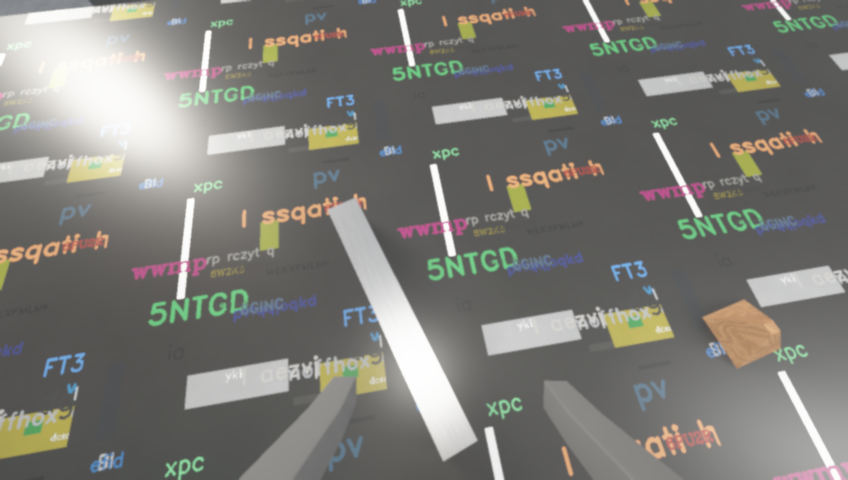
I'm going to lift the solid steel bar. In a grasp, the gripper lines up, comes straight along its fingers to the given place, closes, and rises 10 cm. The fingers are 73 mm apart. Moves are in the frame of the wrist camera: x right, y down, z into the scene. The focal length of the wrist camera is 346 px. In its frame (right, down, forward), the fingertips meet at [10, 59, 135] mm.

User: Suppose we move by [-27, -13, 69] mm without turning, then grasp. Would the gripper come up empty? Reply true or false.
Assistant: true

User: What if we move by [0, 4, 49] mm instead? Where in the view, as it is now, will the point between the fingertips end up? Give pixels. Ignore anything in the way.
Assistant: [442, 358]

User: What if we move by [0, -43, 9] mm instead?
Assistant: [448, 279]

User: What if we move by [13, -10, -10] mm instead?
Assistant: [487, 376]

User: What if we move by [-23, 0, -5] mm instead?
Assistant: [388, 398]

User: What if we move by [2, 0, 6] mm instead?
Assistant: [454, 386]

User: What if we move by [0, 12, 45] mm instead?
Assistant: [443, 376]

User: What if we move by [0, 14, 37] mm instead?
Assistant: [444, 388]
